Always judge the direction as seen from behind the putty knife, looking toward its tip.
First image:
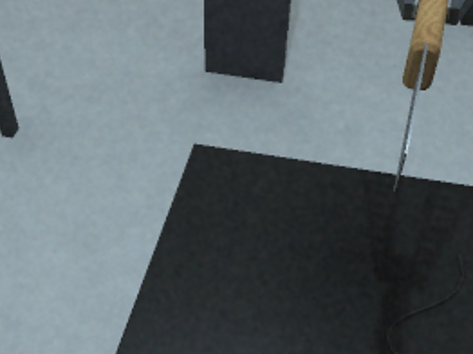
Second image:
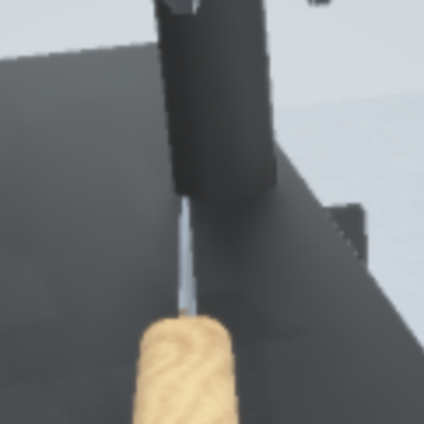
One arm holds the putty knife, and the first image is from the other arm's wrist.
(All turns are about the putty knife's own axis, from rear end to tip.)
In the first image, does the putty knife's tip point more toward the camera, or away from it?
toward
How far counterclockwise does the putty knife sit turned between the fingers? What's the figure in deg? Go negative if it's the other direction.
4.2
